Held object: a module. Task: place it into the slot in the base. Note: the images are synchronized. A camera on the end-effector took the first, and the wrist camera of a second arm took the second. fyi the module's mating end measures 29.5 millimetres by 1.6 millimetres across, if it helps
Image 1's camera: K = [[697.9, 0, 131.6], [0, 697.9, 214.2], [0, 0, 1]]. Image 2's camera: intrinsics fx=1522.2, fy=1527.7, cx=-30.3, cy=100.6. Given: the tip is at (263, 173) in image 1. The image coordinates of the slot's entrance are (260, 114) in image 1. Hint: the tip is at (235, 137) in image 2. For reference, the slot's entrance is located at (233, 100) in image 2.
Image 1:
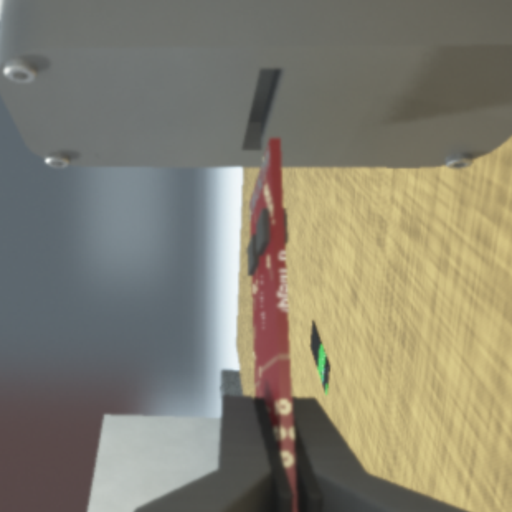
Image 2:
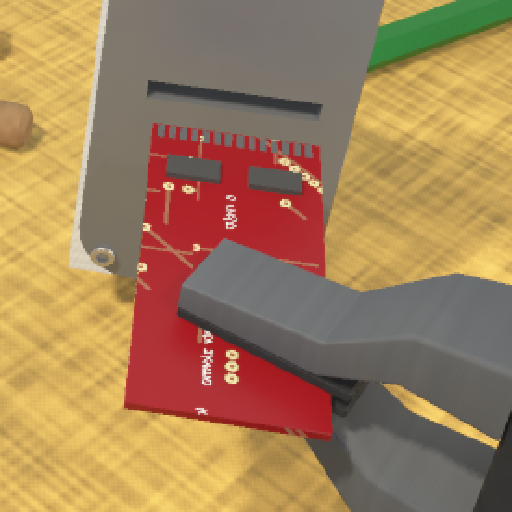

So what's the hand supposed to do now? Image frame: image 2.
It's lined up and straight, so push it straight in.
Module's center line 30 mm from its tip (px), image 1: (269, 352)
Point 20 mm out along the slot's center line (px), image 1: (264, 223)
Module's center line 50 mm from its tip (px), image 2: (229, 333)
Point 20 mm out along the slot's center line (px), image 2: (231, 166)
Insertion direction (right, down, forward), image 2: [0.16, -0.57, 0.81]
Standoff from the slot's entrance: 11.3 mm
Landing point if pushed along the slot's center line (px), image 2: (236, 101)
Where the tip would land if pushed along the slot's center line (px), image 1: (261, 112)
